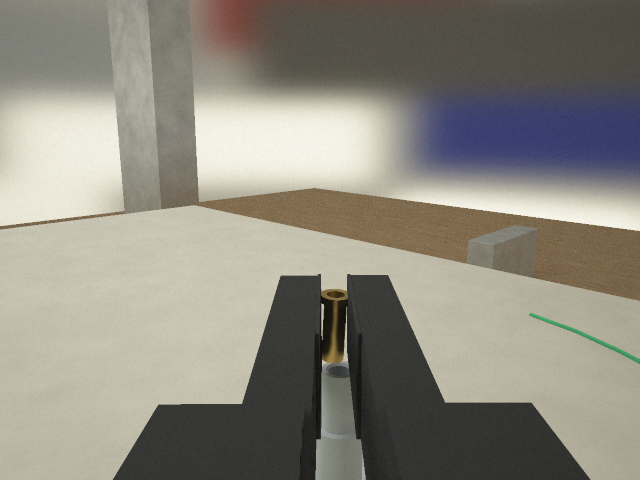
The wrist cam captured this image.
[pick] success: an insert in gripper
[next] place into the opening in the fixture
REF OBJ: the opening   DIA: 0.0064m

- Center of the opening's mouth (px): (339, 369)
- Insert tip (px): (332, 357)
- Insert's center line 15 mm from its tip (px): (335, 307)
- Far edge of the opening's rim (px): (339, 363)
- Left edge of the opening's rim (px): (328, 368)
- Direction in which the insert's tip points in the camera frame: [-0.04, 0.96, 0.26]
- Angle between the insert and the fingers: 87°
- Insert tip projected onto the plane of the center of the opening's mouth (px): (332, 372)
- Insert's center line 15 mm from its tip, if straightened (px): (333, 306)

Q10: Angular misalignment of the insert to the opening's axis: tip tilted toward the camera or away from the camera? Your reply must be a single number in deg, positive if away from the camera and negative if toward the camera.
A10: 2

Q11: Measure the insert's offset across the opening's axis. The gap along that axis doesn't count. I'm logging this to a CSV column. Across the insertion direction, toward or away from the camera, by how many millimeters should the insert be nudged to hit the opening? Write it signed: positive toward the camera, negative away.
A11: -2

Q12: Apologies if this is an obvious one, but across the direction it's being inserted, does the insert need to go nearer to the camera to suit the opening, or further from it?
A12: further

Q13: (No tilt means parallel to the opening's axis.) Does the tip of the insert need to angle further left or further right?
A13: Further right

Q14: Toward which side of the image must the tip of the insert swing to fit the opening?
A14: Right
